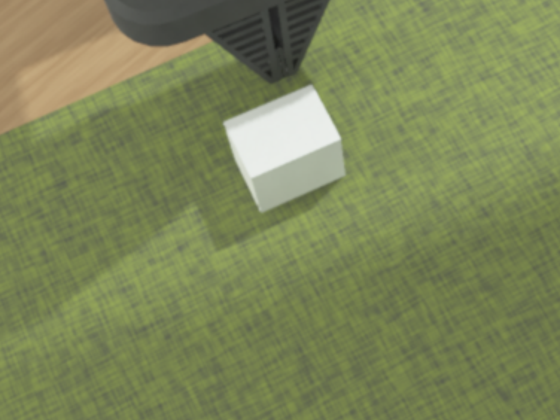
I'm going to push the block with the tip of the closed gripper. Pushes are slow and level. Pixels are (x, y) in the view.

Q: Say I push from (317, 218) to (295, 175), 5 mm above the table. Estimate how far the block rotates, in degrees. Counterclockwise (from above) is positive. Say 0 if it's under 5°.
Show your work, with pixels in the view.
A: In the view, it goes mostly up.
The center of mass is at (286, 149). Projected to the push's height, it's at (289, 163).
The push's line passes through the center of mass.
Pushing up, through the center of mass, slides it with almost no turn.
Answer: 0
